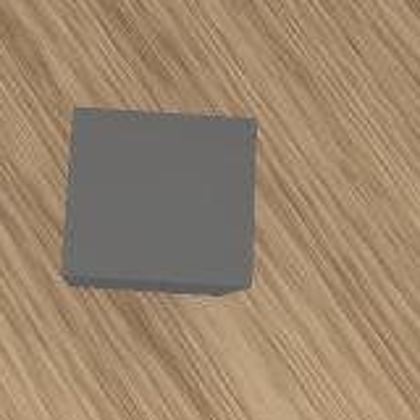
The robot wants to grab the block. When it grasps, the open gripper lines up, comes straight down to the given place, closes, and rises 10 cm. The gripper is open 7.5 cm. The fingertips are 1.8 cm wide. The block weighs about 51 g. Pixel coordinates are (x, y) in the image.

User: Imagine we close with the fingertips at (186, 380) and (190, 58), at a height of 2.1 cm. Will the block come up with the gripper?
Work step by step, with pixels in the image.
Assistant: Way in: clear.
The fingers overlap it by 2.2 cm from their tips.
Width at the pads: 3.4 cm
Once gripped, the pads press on it head-on.
Weight: about 51 g
Center of mass: (153, 210), 0.8 cm horizontally from the middle of where it's gripped
The pads can hold that.
Answer: Yes.
